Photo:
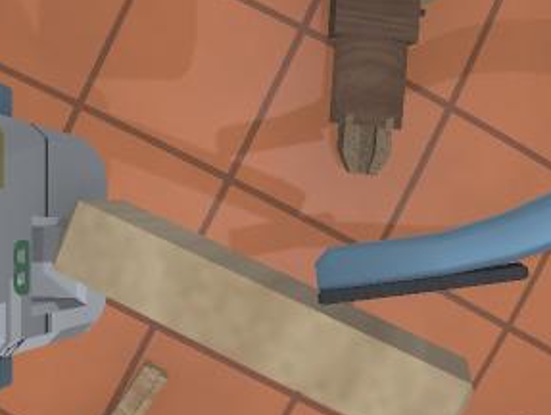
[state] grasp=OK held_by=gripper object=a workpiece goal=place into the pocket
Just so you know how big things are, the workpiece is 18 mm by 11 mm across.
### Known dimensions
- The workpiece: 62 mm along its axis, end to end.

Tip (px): (85, 230)
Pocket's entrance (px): (61, 264)
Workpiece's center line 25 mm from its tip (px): (229, 298)
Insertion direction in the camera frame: [-0.92, 0.00, 0.38]
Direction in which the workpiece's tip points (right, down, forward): [-0.84, -0.40, 0.36]
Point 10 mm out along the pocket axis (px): (123, 265)
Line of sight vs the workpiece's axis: 69°
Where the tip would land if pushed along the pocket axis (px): (71, 230)

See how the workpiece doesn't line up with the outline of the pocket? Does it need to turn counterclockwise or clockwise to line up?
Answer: clockwise

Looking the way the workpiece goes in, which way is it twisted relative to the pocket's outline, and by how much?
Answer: Counterclockwise, 3°

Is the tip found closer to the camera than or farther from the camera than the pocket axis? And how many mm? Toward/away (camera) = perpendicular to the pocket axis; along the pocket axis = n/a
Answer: 4.1 mm farther

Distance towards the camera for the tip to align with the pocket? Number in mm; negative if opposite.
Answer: 4.1

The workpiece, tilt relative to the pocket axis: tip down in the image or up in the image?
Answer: Up

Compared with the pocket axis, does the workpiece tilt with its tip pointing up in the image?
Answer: Yes

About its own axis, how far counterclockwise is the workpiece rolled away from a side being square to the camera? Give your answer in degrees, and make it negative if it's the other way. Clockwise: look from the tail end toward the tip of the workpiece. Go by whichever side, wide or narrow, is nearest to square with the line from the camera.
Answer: 12
